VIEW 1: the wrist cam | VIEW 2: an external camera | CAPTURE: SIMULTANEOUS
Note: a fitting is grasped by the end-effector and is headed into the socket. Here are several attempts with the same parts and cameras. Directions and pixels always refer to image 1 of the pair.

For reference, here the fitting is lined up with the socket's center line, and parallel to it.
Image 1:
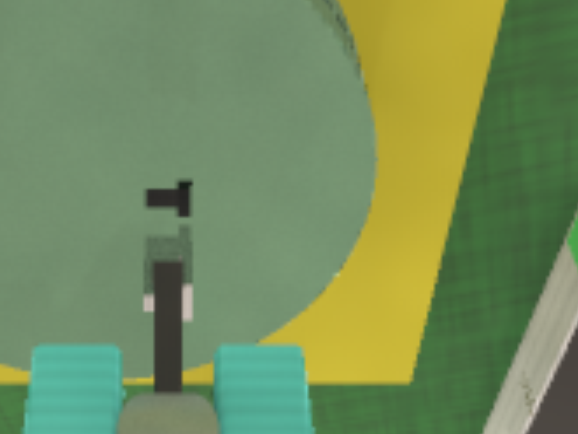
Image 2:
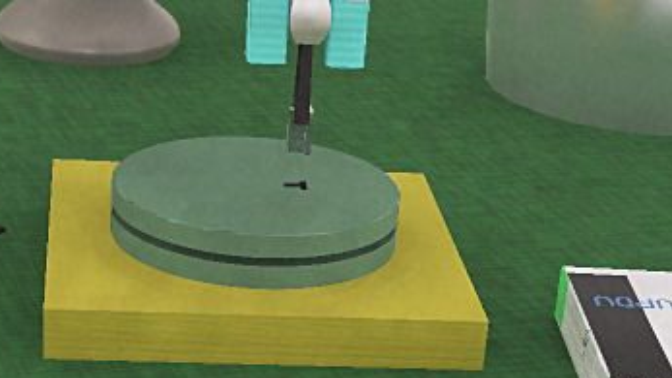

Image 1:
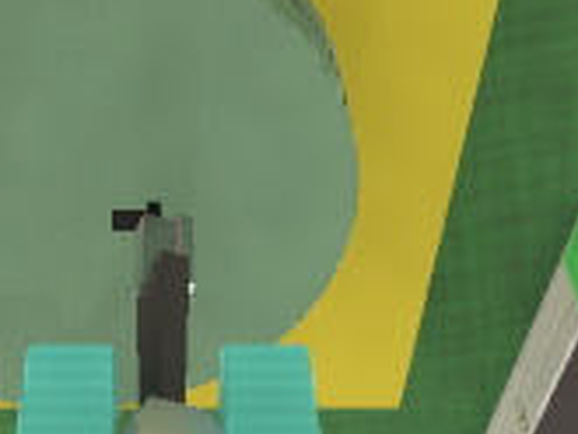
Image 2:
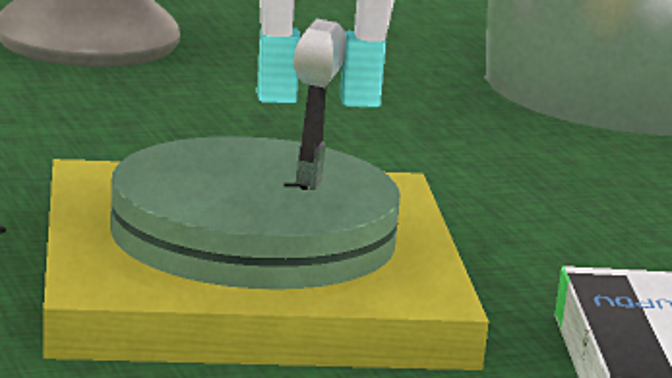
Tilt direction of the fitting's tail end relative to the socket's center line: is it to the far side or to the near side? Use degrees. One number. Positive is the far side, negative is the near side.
7
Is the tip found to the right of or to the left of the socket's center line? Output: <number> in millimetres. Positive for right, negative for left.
3
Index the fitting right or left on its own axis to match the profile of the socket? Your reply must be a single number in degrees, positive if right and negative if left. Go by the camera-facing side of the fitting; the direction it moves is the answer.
-23
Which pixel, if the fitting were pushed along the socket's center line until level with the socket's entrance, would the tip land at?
[162, 222]
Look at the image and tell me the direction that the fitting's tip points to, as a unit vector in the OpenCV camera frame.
[0.00, -0.80, 0.60]

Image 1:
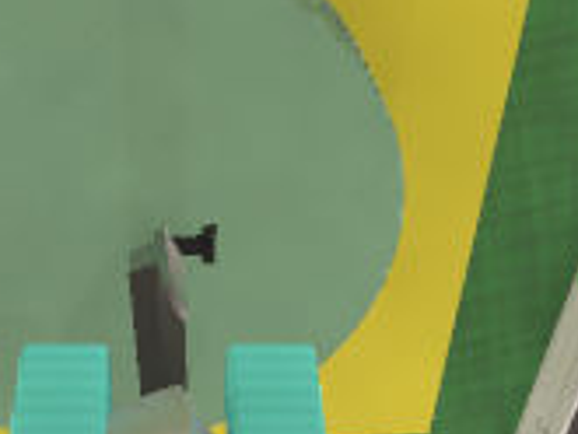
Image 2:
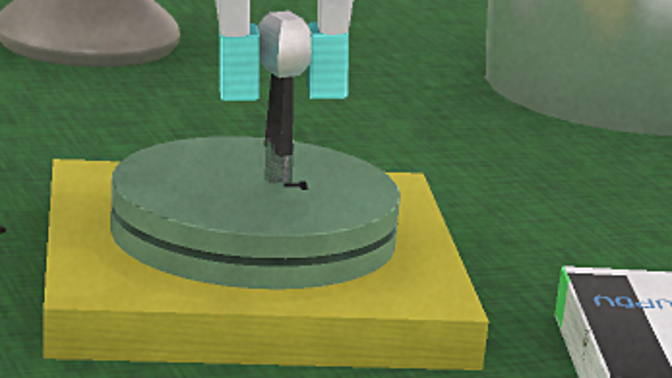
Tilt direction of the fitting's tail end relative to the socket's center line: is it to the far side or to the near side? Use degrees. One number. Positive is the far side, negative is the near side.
2
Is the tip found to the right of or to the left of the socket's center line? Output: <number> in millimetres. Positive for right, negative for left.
-5
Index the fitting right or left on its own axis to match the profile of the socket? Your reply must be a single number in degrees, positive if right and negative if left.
24
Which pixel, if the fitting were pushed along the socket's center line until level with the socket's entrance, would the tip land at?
[153, 246]
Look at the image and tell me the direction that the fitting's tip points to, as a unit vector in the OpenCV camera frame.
[-0.05, -0.68, 0.73]

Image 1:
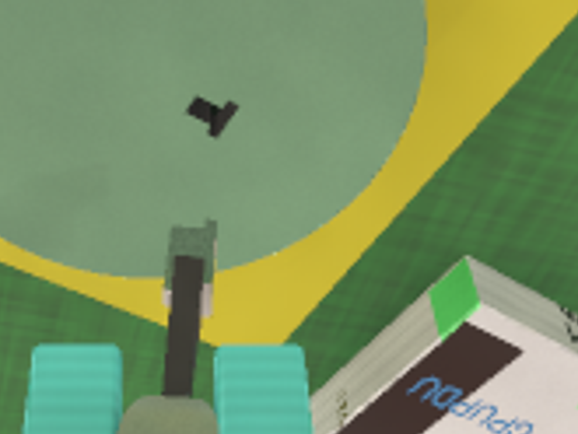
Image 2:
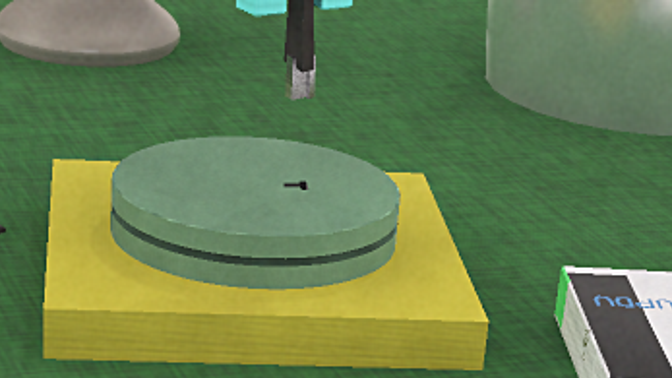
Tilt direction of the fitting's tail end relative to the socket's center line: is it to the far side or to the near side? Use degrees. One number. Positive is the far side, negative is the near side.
3
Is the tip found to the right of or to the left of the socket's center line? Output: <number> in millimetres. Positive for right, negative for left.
-3
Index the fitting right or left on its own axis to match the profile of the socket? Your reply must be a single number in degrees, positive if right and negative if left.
29
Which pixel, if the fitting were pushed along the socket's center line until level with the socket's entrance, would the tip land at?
[191, 124]
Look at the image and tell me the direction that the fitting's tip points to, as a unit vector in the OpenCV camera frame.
[0.09, -0.76, 0.64]
